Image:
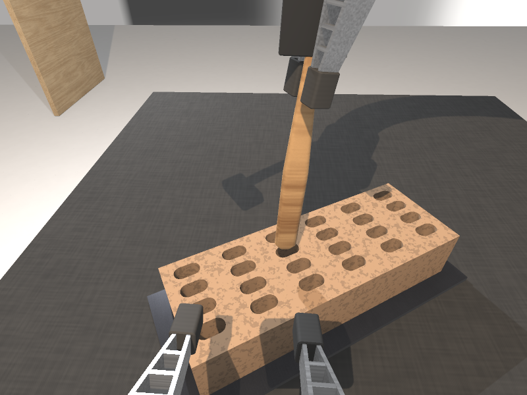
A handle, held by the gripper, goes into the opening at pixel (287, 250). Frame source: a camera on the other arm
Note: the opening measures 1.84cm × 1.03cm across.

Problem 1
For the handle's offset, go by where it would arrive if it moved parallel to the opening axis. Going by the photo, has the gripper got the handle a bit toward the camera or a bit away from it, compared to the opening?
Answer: A bit toward the camera, 10.9 mm.

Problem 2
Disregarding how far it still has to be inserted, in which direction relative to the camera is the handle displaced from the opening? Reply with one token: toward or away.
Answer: toward

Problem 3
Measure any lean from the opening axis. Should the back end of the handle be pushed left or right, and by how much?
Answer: Left, 4°

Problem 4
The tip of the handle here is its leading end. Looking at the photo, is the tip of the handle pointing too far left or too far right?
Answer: It's pointing too far left.

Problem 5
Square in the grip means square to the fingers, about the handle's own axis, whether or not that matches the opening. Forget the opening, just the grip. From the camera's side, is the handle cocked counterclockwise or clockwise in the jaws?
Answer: clockwise

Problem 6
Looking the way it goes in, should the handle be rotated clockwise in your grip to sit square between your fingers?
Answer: No

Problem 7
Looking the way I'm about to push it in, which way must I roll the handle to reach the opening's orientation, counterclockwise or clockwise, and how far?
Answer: Counterclockwise, 24°.

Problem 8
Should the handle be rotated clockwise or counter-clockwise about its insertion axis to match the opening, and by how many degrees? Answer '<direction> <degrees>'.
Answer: counter-clockwise 24

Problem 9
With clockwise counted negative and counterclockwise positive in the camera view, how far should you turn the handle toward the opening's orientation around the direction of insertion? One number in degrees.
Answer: +24°

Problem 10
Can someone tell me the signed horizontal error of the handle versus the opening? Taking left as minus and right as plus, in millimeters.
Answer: -2.0 mm

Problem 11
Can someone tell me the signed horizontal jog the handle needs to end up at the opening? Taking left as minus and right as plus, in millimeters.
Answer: +2.0 mm
